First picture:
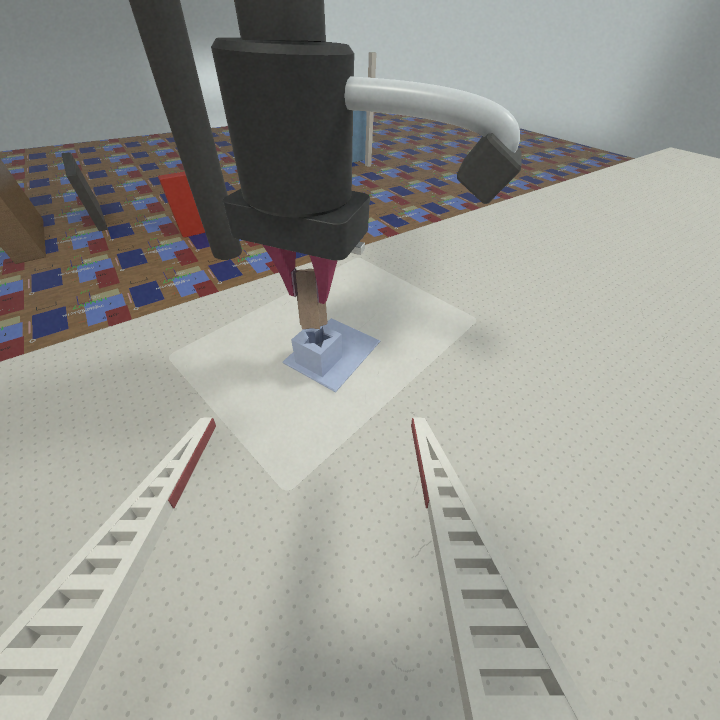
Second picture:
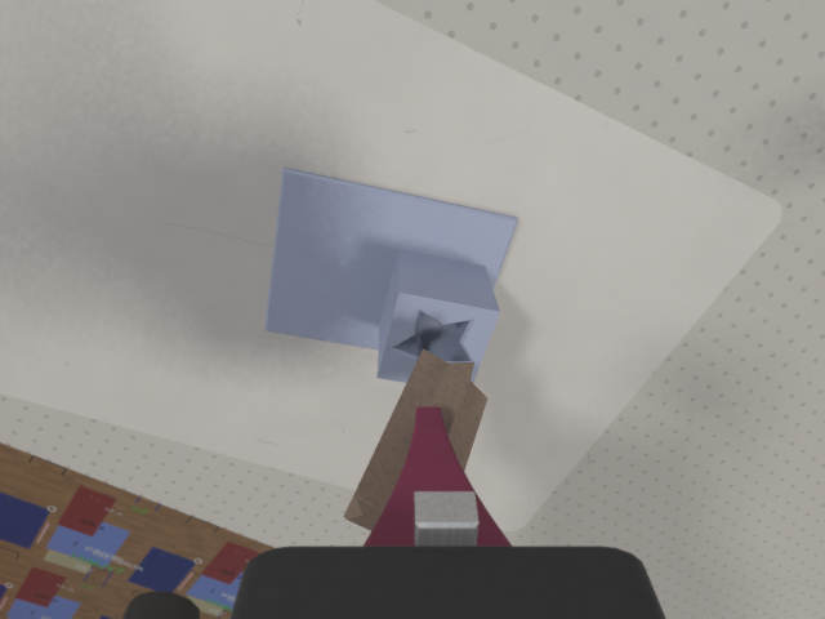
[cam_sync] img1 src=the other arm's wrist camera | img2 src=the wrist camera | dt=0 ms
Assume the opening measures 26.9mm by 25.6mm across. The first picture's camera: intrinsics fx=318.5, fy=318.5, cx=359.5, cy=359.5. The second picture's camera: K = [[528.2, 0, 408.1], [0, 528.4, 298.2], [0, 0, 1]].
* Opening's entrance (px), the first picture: (316, 336)
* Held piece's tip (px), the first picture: (313, 326)
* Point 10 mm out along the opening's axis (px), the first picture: (315, 328)
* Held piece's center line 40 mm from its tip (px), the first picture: (308, 281)
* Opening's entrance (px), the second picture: (436, 346)
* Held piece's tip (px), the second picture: (448, 377)
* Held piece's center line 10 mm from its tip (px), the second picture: (438, 402)
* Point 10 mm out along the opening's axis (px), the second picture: (438, 364)
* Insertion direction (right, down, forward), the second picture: [-0.02, -0.51, 0.86]
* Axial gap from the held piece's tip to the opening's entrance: 15.3 mm
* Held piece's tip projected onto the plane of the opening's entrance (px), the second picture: (444, 348)
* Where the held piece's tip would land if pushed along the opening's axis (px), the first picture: (314, 338)
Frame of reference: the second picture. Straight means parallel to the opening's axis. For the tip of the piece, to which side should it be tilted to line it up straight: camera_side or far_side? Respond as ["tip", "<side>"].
["tip", "far_side"]
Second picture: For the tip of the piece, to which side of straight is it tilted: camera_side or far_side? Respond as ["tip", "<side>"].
["tip", "camera_side"]
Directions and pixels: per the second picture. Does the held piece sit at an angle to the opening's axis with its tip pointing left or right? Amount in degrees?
Right, 23.3 deg
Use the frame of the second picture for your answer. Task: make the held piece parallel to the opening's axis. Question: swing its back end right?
Yes
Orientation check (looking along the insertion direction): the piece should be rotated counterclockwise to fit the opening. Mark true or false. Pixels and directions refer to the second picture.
False
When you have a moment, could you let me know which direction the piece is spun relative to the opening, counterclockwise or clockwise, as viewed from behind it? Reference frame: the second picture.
Counterclockwise
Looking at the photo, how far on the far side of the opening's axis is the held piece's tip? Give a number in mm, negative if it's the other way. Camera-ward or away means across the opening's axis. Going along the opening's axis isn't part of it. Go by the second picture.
+1.6
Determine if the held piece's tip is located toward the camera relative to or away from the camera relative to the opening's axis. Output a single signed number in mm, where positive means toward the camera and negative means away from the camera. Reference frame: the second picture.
-1.6
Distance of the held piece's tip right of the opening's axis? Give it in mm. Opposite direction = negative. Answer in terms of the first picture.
-2.4
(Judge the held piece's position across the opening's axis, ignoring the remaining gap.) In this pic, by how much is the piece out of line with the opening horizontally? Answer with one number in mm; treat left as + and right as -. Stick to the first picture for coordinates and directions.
+2.4 mm
